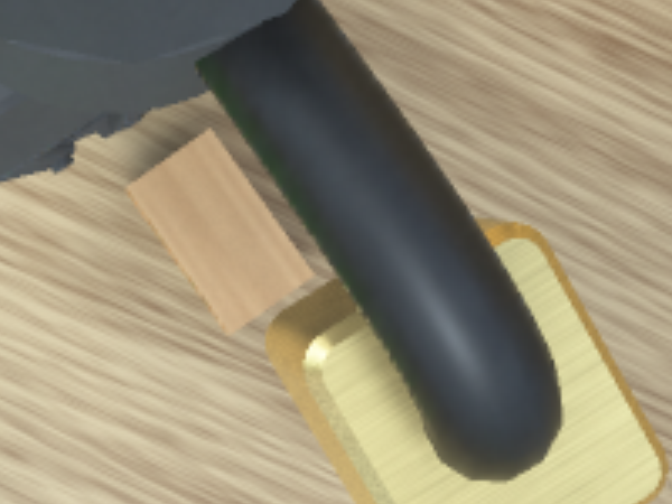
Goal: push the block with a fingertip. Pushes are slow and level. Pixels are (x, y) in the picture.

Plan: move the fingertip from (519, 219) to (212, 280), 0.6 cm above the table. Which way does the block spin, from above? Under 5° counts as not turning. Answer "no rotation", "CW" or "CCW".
CW
